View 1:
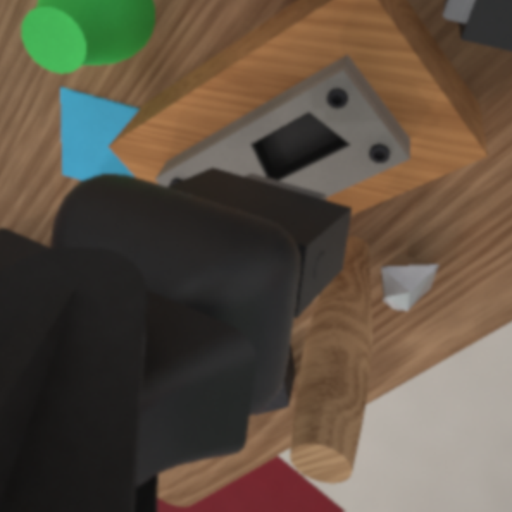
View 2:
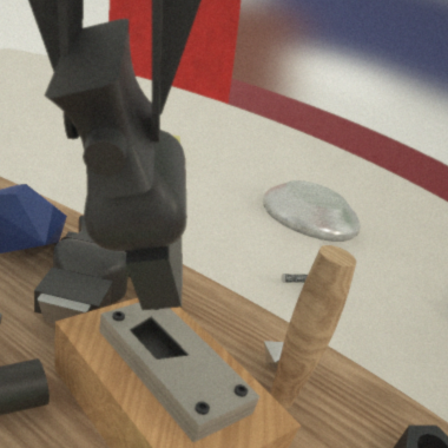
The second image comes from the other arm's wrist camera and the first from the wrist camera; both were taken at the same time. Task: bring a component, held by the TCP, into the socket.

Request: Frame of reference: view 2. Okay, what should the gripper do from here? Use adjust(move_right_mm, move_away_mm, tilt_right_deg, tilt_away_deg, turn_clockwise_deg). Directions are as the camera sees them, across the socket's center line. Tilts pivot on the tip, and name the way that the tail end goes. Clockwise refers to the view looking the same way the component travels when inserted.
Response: adjust(-0.1, -2.9, 17, 17, -38)
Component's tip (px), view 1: [285, 208]
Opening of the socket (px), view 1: [294, 147]
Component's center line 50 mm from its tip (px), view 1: [153, 295]
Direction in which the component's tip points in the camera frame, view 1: [0.50, -0.13, 0.86]
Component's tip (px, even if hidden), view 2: [166, 283]
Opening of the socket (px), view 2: [156, 339]
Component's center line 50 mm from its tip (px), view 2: [134, 177]
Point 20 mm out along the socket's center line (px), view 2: [163, 299]
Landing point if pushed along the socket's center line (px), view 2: [157, 335]
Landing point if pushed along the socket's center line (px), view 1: [304, 149]

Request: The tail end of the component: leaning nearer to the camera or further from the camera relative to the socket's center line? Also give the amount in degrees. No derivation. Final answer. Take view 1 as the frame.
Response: Nearer, 15°

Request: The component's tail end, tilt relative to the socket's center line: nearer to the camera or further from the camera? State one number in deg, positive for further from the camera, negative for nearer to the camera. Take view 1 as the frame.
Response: -15
